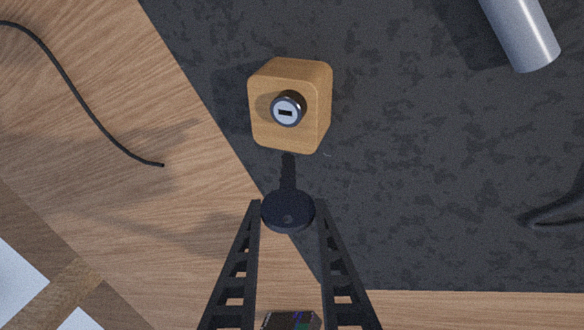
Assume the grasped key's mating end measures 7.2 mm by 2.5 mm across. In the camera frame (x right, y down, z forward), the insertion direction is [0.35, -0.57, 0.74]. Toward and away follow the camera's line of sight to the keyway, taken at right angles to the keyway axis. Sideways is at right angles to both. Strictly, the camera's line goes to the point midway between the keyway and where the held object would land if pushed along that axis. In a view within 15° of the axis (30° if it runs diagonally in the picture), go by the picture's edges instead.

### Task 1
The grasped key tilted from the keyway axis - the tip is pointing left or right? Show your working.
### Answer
Tip at x=287, y=154
30 mm back along its center line: x=287, y=201
If it were straight, that would be at x=259, y=195
The difference has a component of 25.3 px right
At about 2.49 px/mm, that's 25.3 / 2.49 = 10.2 mm
Its back end leans asin(10.2 / 30) = 20° that way, so its tip points left
Answer: Left

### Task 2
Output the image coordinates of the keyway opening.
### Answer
x=285, y=112

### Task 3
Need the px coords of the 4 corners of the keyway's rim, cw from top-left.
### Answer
x=277, y=108, x=292, y=111, x=292, y=116, x=278, y=114

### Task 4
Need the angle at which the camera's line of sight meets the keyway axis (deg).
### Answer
36

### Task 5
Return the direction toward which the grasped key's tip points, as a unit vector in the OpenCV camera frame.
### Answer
[-0.02, -0.64, 0.77]

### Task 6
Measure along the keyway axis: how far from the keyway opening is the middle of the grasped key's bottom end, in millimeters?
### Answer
25.1 mm

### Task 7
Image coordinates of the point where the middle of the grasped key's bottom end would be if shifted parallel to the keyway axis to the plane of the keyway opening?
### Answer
x=304, y=128

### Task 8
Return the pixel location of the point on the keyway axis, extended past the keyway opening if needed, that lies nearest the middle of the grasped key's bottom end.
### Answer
x=265, y=137
